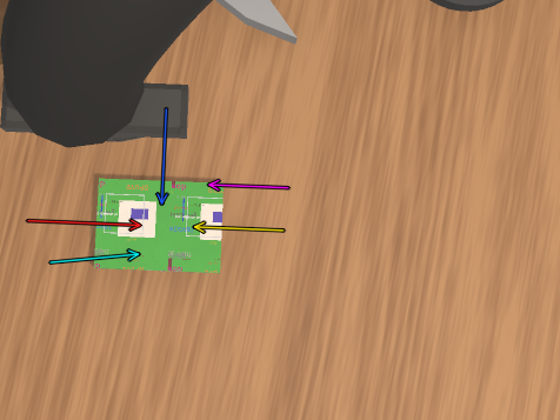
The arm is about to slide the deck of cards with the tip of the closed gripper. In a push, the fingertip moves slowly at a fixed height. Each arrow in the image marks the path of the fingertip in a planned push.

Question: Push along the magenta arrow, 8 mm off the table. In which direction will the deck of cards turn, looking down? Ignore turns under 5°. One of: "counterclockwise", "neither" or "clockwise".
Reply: counterclockwise
